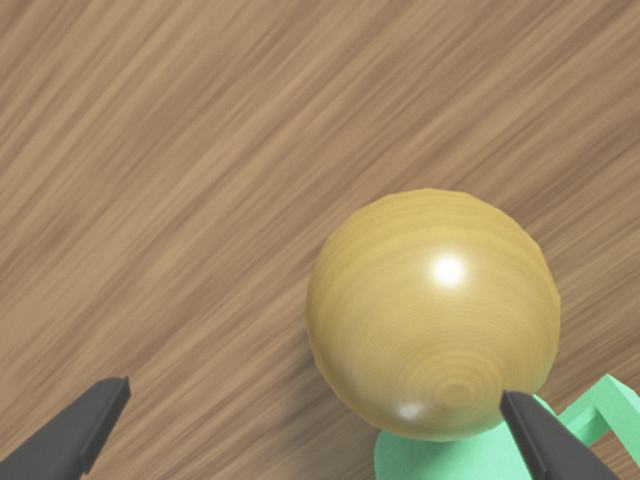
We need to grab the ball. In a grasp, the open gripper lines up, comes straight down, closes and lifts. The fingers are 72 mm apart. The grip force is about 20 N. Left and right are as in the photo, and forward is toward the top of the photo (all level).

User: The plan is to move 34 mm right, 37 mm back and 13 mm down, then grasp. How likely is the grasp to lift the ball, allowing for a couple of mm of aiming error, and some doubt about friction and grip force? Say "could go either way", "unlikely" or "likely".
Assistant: unlikely

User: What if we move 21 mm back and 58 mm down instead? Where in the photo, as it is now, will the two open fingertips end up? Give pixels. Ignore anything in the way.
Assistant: (208, 313) and (430, 321)

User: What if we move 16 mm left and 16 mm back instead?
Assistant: (63, 445) and (409, 457)

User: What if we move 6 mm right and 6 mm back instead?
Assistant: (164, 410) and (525, 423)
